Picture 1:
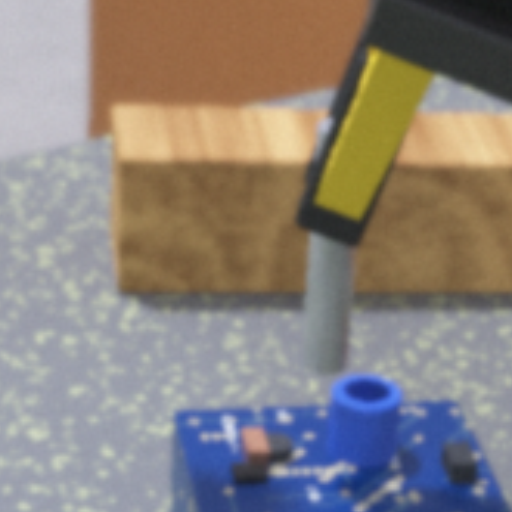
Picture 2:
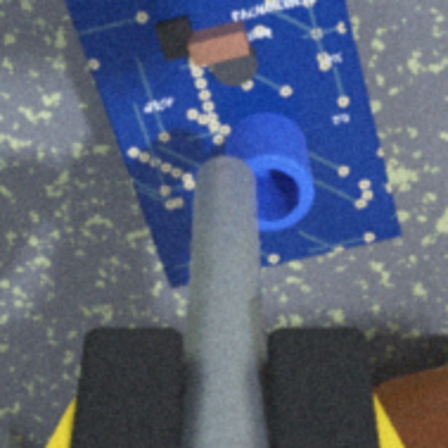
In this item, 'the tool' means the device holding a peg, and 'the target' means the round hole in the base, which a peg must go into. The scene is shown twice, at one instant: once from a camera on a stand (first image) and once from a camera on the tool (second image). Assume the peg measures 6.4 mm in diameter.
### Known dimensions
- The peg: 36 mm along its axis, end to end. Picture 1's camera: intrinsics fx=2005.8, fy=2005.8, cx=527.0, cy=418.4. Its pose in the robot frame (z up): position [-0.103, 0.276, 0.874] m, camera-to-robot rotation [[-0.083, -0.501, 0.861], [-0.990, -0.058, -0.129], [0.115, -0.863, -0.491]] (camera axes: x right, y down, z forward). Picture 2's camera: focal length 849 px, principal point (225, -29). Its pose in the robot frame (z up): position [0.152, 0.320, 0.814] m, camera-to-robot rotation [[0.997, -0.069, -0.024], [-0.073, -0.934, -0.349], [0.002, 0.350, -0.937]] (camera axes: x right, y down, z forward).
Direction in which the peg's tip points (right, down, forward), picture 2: [0.00, -0.35, 0.94]
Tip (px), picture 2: (225, 182)
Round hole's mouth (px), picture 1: (367, 390)
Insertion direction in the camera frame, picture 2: [0.00, -0.35, 0.94]
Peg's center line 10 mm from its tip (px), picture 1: (329, 301)
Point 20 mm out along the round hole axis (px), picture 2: (280, 323)
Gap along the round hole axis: 7 mm
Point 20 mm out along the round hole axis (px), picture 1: (378, 267)
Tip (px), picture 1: (324, 364)

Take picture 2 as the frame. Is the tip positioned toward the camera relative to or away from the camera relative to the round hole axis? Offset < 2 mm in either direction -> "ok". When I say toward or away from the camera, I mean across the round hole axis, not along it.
Toward

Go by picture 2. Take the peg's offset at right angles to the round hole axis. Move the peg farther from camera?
Yes
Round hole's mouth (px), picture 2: (269, 195)
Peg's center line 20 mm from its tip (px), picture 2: (225, 321)
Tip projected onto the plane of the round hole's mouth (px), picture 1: (321, 404)
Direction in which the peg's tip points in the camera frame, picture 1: [-0.11, 0.86, 0.49]
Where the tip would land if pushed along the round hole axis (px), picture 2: (225, 148)
